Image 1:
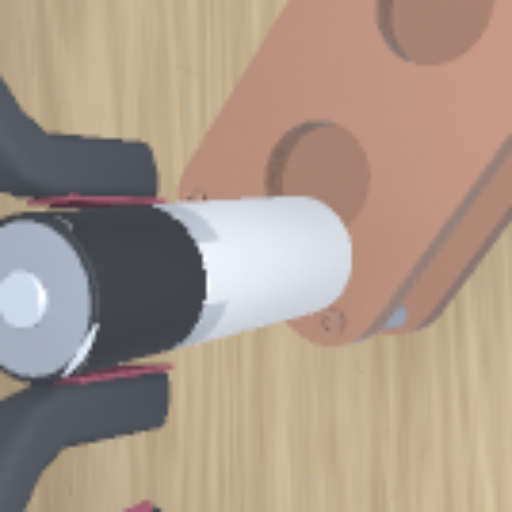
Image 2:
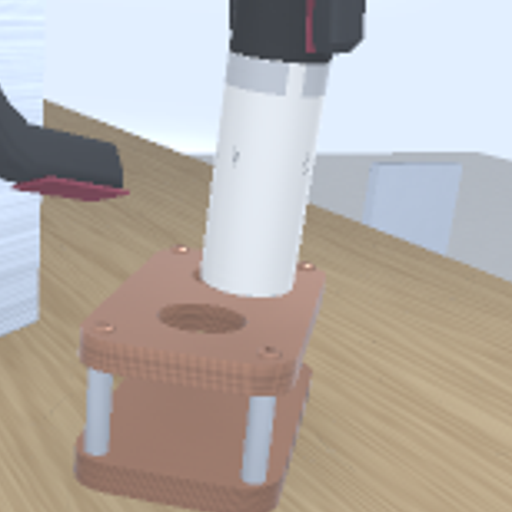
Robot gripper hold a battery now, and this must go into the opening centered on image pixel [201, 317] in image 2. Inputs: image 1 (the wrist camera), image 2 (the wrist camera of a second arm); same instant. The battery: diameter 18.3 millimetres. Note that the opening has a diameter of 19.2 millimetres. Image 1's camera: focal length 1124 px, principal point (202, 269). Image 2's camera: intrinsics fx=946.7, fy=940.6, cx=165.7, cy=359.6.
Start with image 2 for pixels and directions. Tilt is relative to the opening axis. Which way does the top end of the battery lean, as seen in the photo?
Right

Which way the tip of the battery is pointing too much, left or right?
It points too much to the left.

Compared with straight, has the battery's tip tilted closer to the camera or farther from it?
Farther from the camera.

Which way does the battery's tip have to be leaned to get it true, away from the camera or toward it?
Toward

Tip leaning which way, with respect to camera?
Away from the camera.

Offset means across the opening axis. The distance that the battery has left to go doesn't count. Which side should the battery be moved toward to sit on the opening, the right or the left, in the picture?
left

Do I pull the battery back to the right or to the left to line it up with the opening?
left

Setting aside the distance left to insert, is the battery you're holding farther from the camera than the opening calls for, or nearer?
Nearer

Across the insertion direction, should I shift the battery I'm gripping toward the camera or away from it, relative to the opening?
I should shift it away from the camera.

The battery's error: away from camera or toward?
Toward the camera.
